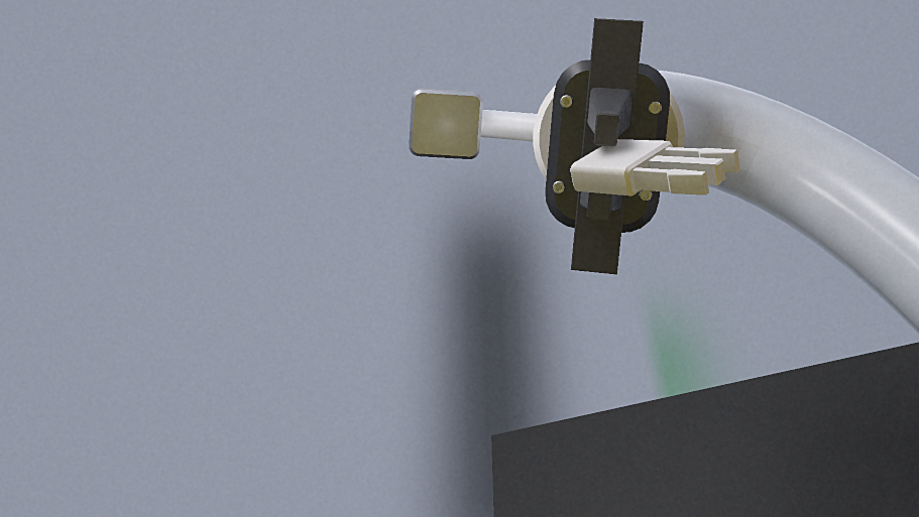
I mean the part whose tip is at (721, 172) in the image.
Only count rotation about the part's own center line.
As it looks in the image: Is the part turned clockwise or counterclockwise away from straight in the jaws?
counterclockwise
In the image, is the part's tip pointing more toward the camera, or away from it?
toward
